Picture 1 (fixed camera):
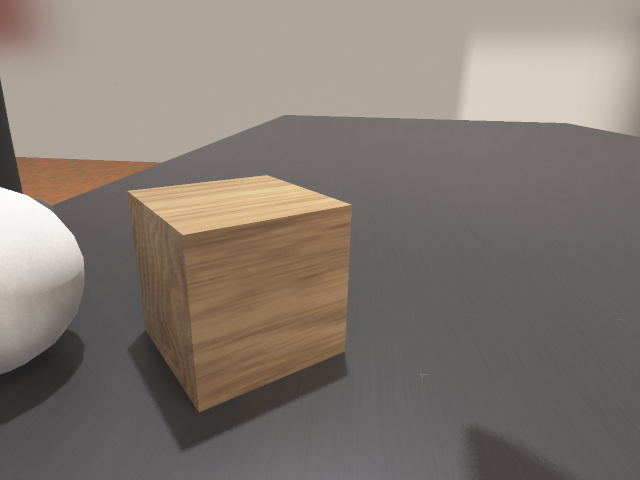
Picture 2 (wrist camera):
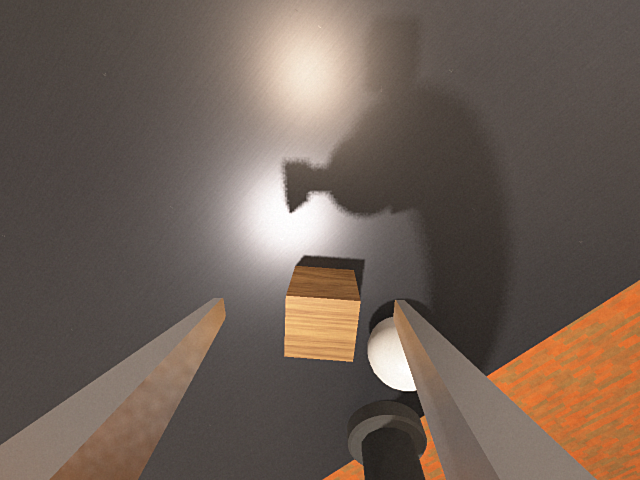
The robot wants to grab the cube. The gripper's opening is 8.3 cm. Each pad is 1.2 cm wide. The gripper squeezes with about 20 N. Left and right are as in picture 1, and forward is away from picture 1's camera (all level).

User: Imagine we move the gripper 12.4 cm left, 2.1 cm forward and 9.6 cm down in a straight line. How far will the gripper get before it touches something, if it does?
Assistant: About 10.8 cm
